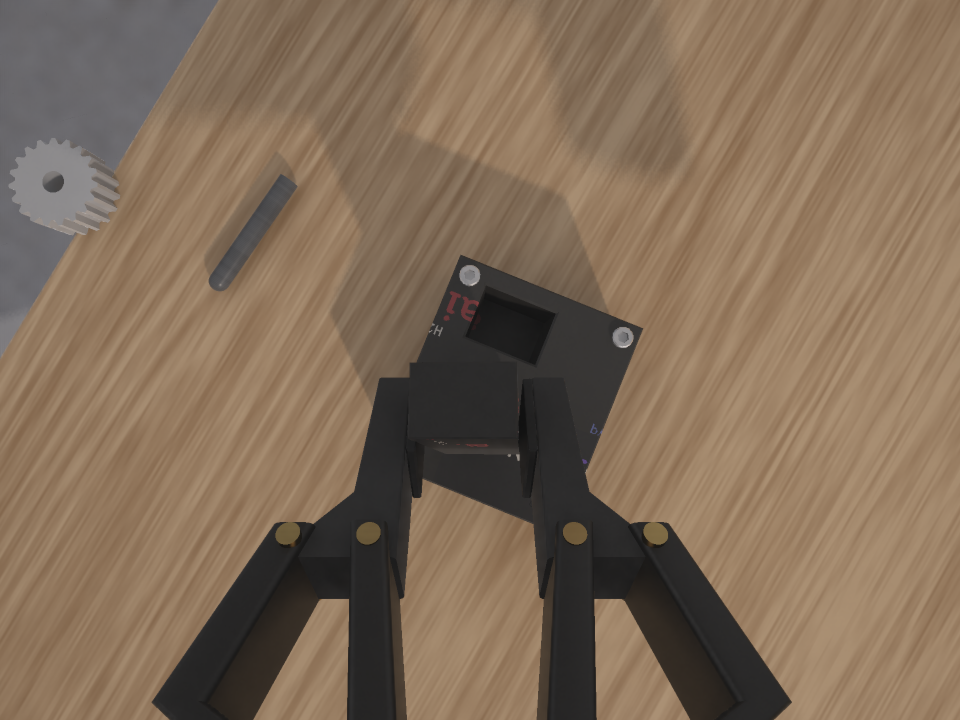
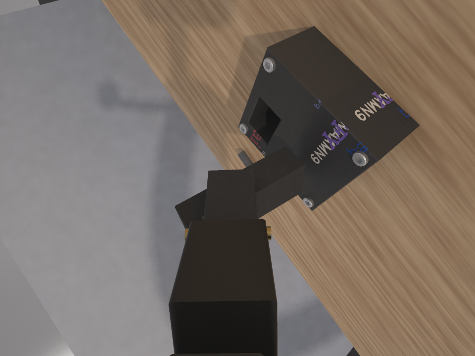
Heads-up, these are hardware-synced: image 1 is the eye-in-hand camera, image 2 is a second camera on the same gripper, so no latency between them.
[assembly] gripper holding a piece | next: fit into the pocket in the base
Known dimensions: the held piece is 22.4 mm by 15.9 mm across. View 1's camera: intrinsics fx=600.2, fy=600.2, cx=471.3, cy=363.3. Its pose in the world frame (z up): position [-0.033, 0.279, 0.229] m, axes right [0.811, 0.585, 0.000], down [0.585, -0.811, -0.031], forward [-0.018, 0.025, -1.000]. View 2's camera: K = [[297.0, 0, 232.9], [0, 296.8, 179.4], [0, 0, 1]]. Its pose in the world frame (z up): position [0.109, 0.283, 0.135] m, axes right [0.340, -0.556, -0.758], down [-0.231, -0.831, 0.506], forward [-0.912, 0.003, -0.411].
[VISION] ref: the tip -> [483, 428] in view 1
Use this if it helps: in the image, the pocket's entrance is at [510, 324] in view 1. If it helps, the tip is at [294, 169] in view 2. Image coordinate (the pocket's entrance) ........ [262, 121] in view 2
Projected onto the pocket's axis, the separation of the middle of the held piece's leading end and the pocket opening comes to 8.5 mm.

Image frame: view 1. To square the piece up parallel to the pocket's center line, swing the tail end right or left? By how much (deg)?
4.8° right
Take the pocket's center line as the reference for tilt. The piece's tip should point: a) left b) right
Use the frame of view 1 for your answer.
a
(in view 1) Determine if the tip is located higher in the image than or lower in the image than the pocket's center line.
Lower
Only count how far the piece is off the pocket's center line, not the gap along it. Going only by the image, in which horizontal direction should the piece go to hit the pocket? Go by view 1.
Rightward
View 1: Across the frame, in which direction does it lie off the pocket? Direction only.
left
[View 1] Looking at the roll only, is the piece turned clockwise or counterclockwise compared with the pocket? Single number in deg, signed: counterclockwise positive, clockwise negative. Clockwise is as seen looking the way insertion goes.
22.1
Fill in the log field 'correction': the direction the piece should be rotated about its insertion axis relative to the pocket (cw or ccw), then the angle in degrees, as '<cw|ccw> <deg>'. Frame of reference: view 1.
cw 22.1
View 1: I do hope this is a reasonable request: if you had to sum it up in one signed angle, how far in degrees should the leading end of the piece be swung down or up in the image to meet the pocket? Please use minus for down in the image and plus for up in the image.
+9.5°
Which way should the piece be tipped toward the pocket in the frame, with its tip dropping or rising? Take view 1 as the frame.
rising
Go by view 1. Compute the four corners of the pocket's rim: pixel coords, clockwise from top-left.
[486, 285], [556, 313], [535, 364], [465, 336]
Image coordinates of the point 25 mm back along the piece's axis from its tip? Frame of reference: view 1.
[476, 419]
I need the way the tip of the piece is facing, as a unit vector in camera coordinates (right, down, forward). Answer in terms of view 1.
[0.08, 0.20, 0.98]
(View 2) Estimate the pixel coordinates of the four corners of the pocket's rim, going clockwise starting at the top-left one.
[258, 96], [280, 120], [266, 144], [247, 123]
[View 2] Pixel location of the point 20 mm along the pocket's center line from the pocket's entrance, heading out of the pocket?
[236, 137]
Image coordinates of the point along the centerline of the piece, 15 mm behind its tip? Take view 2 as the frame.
[271, 182]
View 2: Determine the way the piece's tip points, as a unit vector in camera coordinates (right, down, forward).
[0.85, -0.46, 0.25]
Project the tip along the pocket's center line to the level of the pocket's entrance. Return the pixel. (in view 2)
[304, 161]
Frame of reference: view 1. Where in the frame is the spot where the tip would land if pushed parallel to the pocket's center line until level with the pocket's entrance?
[482, 426]
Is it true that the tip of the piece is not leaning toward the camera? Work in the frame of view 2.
No
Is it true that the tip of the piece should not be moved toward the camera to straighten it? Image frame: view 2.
Yes
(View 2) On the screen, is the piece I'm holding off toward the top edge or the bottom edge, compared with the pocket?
bottom
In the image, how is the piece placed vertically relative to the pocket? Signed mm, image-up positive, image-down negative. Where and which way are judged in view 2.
-31.6 mm
